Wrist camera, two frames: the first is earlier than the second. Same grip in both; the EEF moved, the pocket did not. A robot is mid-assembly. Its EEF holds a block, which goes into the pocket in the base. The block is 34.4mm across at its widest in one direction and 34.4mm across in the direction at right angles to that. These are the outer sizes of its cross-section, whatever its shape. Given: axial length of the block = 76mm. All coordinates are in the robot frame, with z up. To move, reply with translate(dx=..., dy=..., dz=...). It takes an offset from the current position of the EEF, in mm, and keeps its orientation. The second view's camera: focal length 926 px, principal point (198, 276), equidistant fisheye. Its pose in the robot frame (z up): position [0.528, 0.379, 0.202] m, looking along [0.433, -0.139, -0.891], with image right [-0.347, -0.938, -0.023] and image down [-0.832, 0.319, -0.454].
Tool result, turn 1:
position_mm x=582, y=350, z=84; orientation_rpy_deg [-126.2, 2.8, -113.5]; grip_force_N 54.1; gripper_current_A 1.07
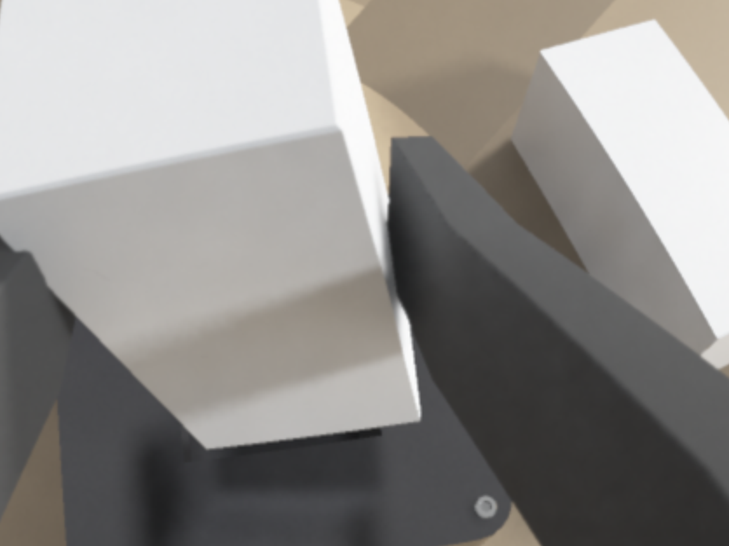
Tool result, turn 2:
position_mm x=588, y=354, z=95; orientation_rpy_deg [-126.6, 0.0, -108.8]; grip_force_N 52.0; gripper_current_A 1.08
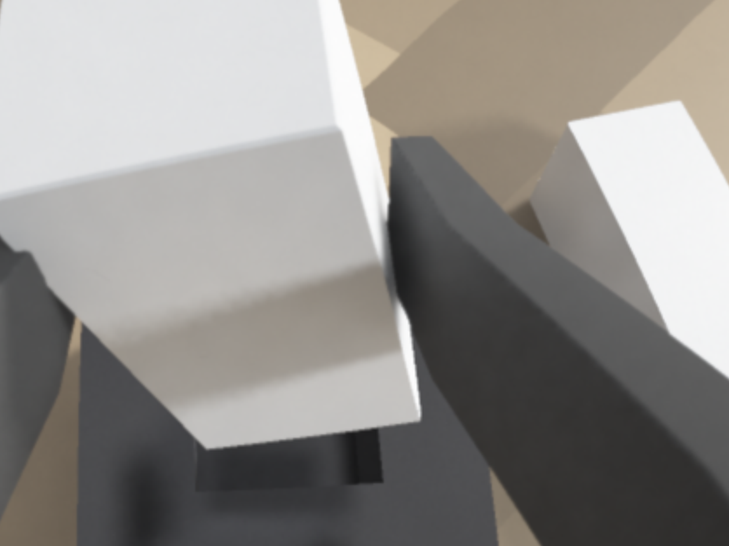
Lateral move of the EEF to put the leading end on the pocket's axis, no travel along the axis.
translate(dx=0, dy=1, dz=0)

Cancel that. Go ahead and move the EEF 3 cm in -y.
translate(dx=0, dy=-30, dz=0)

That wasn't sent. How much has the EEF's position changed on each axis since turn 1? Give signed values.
x=6, y=4, z=11
